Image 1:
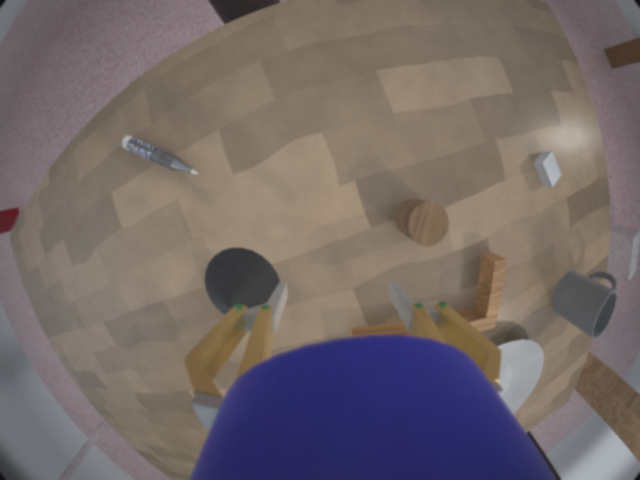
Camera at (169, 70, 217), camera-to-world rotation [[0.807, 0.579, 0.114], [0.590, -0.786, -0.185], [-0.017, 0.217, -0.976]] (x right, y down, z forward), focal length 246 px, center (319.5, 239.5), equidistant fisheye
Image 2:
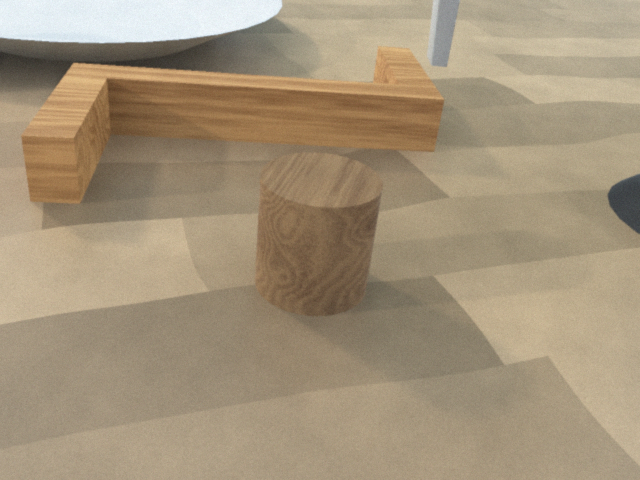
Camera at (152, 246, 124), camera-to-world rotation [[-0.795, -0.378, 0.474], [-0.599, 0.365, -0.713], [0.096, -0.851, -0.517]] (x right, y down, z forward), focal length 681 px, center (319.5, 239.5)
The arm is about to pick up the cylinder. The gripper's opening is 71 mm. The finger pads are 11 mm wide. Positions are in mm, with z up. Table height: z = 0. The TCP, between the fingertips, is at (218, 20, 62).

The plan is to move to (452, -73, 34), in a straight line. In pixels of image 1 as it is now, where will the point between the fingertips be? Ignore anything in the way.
(432, 420)

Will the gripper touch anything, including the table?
No
